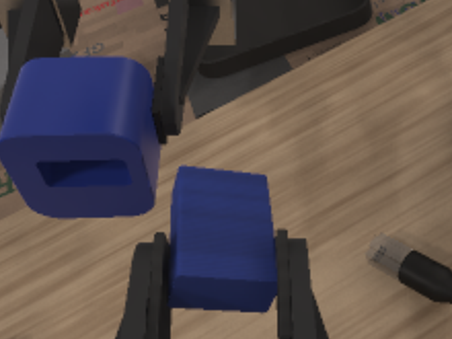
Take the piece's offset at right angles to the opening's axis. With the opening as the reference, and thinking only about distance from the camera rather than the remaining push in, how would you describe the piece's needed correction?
Further from the camera

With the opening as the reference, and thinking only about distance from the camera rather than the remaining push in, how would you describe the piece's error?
Closer to the camera than the target

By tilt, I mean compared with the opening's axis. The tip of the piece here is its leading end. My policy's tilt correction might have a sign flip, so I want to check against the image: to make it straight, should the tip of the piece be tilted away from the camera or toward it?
The tip should be tilted toward the camera.

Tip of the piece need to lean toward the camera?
Yes

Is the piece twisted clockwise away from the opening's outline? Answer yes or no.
Yes

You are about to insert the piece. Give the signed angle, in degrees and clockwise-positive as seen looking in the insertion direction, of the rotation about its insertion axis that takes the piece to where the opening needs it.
-16°

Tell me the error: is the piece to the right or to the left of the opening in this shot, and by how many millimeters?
To the right, 26.4 millimeters

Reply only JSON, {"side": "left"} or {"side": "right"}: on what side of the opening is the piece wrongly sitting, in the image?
{"side": "right"}

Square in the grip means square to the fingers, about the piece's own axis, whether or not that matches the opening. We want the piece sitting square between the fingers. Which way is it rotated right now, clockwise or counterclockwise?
Right now it's rotated clockwise, by 16°.

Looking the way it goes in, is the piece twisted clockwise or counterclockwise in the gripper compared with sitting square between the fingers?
It's twisted clockwise in the gripper.

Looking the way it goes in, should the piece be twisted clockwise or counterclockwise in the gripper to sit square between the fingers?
It should be twisted counterclockwise in the gripper.

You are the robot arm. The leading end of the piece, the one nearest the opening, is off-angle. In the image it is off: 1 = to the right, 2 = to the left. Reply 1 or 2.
2

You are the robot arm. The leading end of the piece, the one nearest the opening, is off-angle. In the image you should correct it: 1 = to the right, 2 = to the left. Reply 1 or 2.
1
